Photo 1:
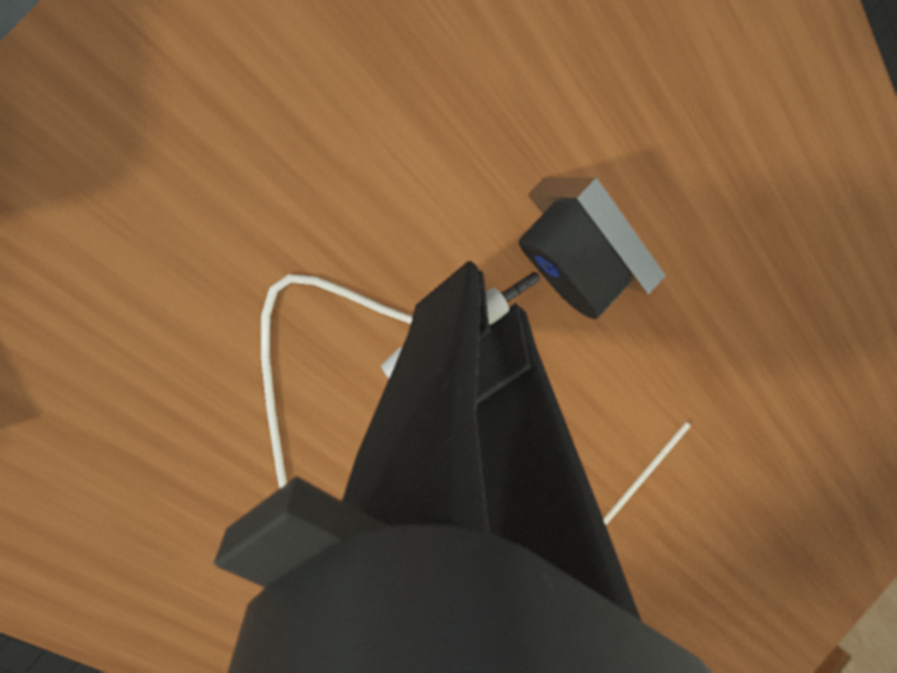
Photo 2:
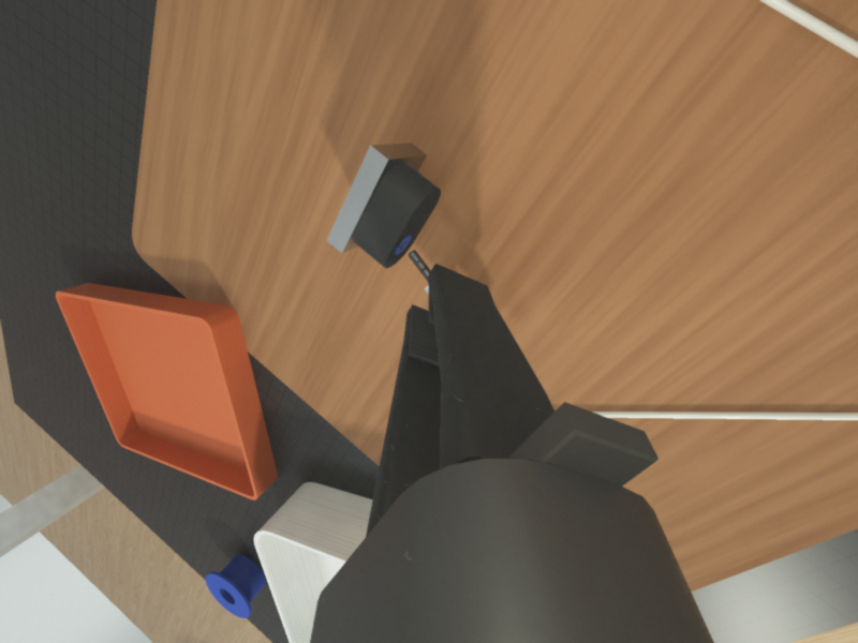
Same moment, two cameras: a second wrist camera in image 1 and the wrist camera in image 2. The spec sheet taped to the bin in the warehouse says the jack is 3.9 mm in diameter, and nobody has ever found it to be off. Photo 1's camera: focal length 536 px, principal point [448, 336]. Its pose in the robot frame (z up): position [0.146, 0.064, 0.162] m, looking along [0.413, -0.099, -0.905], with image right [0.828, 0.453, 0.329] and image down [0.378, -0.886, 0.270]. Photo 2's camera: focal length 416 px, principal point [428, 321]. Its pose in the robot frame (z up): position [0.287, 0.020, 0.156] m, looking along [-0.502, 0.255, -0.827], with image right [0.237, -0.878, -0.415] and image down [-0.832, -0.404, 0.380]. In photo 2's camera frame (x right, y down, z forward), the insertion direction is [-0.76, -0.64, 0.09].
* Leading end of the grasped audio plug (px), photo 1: [537, 275]
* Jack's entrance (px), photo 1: [546, 266]
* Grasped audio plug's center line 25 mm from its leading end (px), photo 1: [470, 319]
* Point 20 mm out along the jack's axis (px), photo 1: [501, 314]
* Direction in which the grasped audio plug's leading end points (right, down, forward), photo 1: [0.83, -0.54, 0.15]
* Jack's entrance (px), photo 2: [403, 245]
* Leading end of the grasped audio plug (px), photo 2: [411, 251]
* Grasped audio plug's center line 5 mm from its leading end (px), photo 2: [419, 262]
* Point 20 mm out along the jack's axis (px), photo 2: [443, 278]
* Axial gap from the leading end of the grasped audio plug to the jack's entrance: 0.40 cm
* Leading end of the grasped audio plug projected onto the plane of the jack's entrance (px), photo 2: [403, 245]
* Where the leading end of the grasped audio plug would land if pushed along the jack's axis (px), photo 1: [546, 266]
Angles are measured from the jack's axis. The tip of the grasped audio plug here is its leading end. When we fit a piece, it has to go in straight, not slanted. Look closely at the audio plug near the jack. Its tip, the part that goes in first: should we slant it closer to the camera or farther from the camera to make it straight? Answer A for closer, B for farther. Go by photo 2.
B
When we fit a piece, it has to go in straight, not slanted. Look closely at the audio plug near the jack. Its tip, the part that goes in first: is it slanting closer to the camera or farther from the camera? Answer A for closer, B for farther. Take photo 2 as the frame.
A
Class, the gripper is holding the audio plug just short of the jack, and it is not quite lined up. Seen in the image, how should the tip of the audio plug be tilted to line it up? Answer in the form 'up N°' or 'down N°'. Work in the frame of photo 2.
down 13.8°
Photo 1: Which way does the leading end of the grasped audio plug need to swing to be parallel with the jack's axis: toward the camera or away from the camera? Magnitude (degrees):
Toward, 7.9°
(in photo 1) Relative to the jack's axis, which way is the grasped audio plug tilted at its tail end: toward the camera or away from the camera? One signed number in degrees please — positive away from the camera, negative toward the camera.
-7.9
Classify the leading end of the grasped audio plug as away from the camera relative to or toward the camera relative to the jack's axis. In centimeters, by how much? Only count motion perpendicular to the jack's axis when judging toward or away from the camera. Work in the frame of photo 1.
Toward, 0.01 cm
